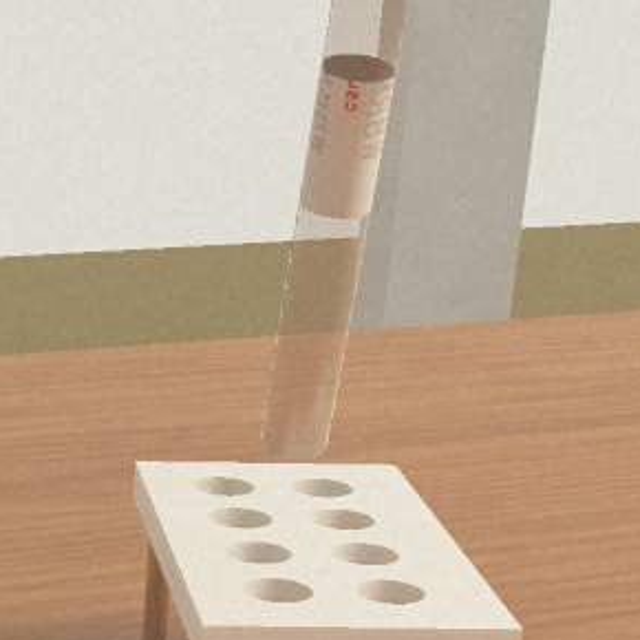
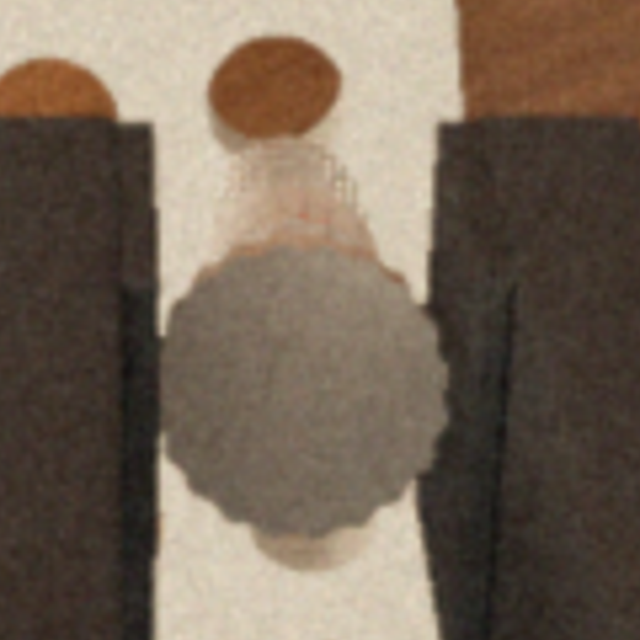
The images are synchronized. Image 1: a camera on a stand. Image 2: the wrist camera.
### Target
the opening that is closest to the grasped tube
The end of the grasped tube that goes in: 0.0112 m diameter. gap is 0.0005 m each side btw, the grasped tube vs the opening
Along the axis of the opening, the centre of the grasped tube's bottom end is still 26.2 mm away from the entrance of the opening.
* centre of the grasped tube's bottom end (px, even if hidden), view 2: x=286, y=207
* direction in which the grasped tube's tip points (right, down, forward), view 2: [0.06, -0.15, 0.99]
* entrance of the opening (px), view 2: x=276, y=102
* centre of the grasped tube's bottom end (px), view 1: x=293, y=444
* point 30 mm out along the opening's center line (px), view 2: x=291, y=225
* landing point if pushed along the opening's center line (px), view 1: x=279, y=590
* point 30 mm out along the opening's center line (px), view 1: x=293, y=422
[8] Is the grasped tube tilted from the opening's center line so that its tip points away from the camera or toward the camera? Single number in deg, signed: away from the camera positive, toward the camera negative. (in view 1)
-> 14.1
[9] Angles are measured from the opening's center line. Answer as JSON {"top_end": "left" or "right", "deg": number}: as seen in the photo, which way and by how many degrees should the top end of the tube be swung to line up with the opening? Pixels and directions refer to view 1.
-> {"top_end": "left", "deg": 3.8}
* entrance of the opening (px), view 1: x=277, y=590
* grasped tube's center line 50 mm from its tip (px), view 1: x=341, y=167
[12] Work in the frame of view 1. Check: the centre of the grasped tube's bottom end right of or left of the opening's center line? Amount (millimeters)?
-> right, 0.2 mm
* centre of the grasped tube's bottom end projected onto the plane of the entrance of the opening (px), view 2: x=273, y=102
